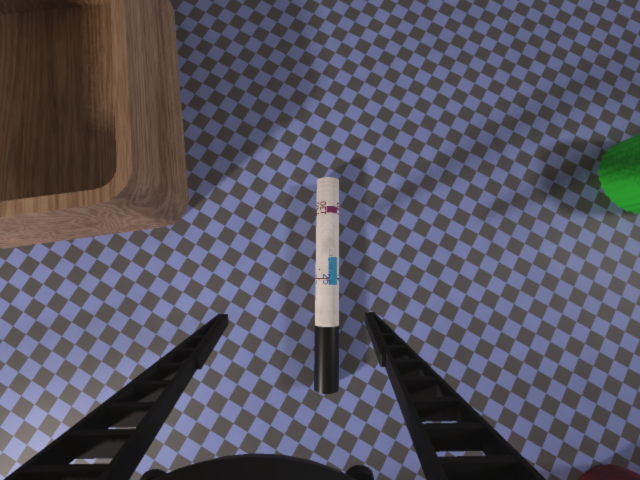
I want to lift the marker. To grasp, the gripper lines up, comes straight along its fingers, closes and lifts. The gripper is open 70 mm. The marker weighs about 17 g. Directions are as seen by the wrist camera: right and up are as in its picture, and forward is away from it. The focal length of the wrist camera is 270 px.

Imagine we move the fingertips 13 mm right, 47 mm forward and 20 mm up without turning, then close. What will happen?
It's held firmly, and lifts cleanly.
